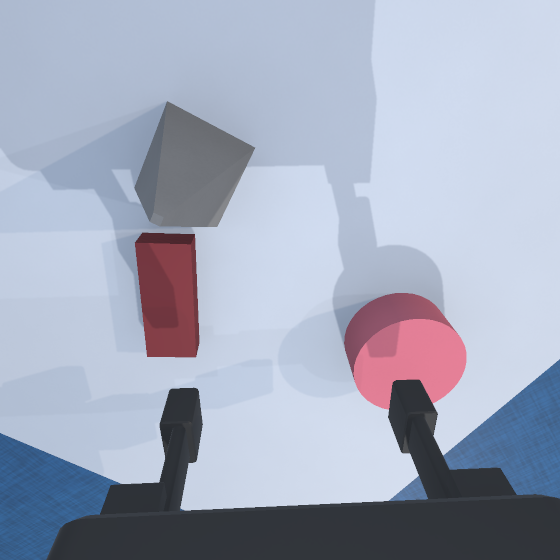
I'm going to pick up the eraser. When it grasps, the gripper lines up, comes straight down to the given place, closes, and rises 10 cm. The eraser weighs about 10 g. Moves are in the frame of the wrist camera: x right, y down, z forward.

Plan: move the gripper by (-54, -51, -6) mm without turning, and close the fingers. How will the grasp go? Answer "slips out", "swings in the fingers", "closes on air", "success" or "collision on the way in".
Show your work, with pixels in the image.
Open fingertips: (51, 274) and (250, 268)
Their height above the table: 21 mm
Way in: clear.
Between the pads: nothing. They close 9 mm short of it.
Answer: closes on air

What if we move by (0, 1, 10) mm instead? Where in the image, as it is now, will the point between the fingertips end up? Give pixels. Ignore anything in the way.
(295, 399)

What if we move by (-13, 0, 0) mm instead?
(261, 403)
